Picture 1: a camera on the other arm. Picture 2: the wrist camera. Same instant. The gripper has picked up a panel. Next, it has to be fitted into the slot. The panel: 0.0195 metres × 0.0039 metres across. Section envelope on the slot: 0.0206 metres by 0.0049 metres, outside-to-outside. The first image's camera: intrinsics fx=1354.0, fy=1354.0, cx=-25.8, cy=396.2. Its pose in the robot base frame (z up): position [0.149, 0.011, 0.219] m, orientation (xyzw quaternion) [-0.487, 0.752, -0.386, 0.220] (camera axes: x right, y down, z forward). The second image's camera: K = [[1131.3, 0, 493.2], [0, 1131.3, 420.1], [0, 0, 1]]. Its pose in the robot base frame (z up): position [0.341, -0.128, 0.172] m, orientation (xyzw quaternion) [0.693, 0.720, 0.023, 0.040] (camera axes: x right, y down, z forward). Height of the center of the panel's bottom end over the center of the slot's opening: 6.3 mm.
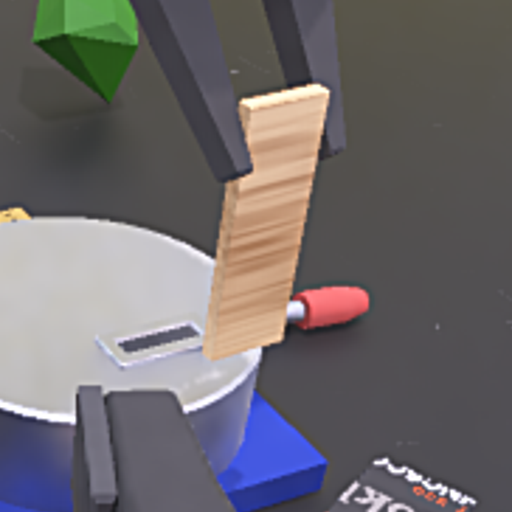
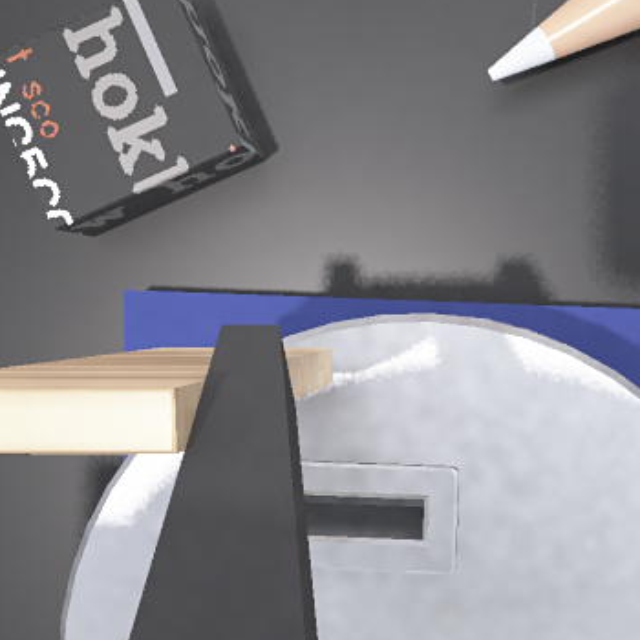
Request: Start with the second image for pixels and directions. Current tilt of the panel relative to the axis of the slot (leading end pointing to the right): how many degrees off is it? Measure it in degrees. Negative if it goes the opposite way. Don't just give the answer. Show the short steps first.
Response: Leading end at (246,365)
50 mm back along its center line: (80,404)
If it were straight, that would be at (68,393)
The difference has a component of 11.4 px to the right
At about 14.38 px/mm, that's 11.4 / 14.38 = 0.8 mm
Its rear end leans asin(0.8 / 50) = 1° that way, so its leading end points to the left
Answer: -1
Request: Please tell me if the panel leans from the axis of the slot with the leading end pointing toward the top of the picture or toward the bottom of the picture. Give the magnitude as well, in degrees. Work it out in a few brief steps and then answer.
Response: Leading end at (246,365)
50 mm back along its center line: (80,404)
If it were straight, that would be at (68,393)
The difference has a component of 11.2 px toward the bottom of the picture
At about 14.5 px/mm, that's 11.2 / 14.5 = 0.8 mm
Its rear end leans asin(0.8 / 50) = 1° that way, so its leading end points toward the top of the picture
Answer: up, 1 degree
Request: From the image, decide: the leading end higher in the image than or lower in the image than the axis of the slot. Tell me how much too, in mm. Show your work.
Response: Leading end at (246,365), slot at (337,517)
Gap along the axis ≈ 6.3 mm
Pushed straight in, it lands at (259,363)
Its miss has a component of 154.1 px toward the top of the picture
Scale that way ≈ 8.36 px/mm
Offset = 154.1 / 8.36 = 18.4 mm
Answer: higher, 18.4 mm
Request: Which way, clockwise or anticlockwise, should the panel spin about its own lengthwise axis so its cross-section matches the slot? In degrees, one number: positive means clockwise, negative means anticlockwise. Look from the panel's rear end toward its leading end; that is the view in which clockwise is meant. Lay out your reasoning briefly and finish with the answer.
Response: Across its leading end, its midline runs from (245,347) to (246,382)
Matched to the slot, that would run from (246,347) to (245,382)
So it's rolled about 2° anticlockwise
Answer: 2
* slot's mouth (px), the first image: (159,336)
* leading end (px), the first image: (241,347)
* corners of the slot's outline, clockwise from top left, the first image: (116,340), (190,322), (202,333), (127,351)
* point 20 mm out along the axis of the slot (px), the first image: (170,264)
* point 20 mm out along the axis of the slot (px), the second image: (305,551)
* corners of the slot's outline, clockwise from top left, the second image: (252,493), (423,500), (422,541), (251,534)
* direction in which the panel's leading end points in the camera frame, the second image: [0.01, -0.10, 0.99]
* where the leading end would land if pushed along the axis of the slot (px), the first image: (237,369)
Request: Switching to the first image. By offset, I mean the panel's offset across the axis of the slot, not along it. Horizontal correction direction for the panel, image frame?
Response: left
